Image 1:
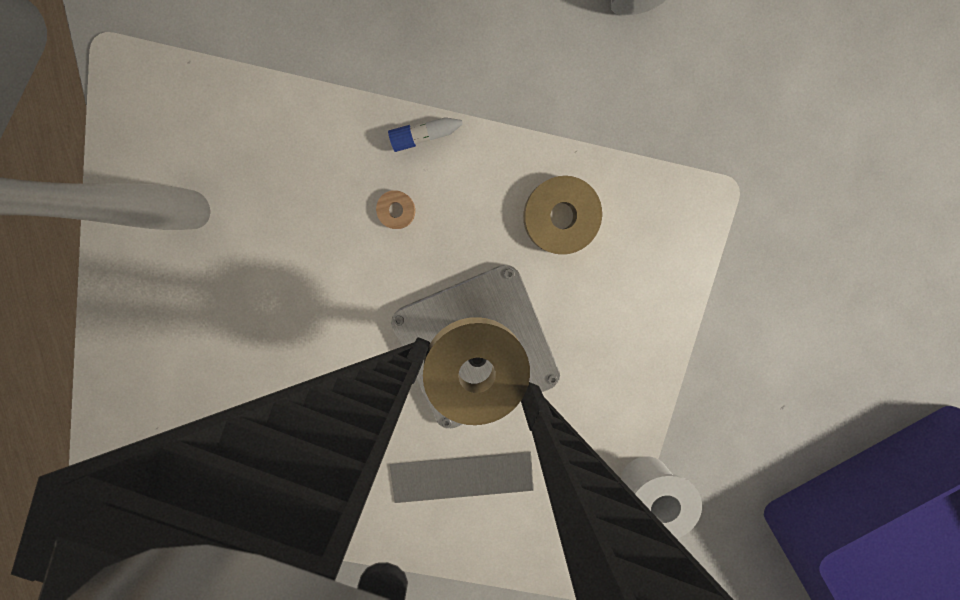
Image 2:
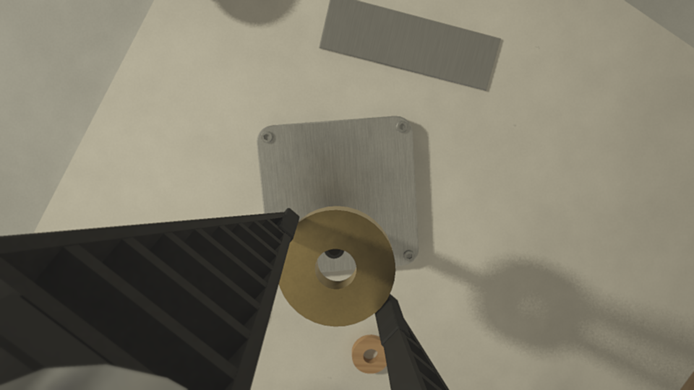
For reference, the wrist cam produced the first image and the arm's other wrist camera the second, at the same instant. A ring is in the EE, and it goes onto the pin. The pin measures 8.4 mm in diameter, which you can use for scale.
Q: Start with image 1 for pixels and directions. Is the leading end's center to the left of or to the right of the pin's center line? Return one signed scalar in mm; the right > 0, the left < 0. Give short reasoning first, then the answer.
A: Leading end at x=474, y=366, pin at x=477, y=359
Gap along the axis ≈ 12.2 mm
Pushed straight on, it lands at x=474, y=357
Its miss has a component of 2.7 px to the left
Scale that way ≈ 2.3 px/mm
Offset = 2.7 / 2.3 = 1.2 mm
Answer: -1.2
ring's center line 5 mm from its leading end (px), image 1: x=476, y=371
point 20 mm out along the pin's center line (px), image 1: x=477, y=374
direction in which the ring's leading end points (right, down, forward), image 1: [-0.11, -0.20, 0.97]
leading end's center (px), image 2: x=337, y=261
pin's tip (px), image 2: x=334, y=249
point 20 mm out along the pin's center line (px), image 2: x=335, y=265
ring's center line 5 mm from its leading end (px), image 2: x=336, y=265
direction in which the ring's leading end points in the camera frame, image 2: [0.04, -0.11, 0.99]
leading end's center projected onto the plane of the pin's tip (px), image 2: x=336, y=252
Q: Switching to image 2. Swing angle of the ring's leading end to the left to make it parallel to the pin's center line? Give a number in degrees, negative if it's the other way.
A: +4
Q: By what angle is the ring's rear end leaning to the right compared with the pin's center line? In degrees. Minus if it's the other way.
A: -4
